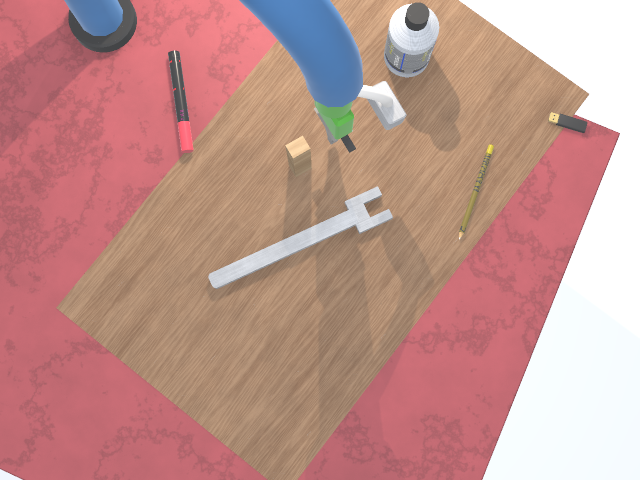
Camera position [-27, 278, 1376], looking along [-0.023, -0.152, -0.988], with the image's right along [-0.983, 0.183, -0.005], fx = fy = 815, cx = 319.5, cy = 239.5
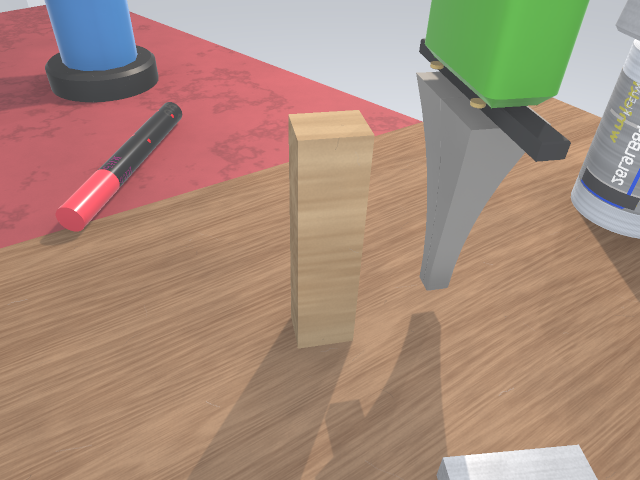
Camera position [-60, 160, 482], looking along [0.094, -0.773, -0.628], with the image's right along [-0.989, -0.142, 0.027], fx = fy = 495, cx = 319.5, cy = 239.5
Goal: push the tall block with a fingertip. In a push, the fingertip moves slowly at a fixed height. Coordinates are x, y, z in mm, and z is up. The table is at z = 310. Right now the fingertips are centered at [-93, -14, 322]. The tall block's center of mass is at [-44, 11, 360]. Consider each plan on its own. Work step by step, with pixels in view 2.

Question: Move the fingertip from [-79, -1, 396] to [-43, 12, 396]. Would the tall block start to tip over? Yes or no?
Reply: Center of mass: [325, 242]
Path: [430, 152] to [323, 161]
The push is 86 mm up, and the edge of the base is 12 mm past the center of mass.
Tipping takes table friction over about 0.1, and most tables have more.
Answer: Yes

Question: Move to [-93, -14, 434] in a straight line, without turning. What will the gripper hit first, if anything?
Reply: Path of the gripper's tip: [433, 284] to [491, 34]
Height above the table: 12 mm to 124 mm
Nothing is in the way.
Answer: Nothing
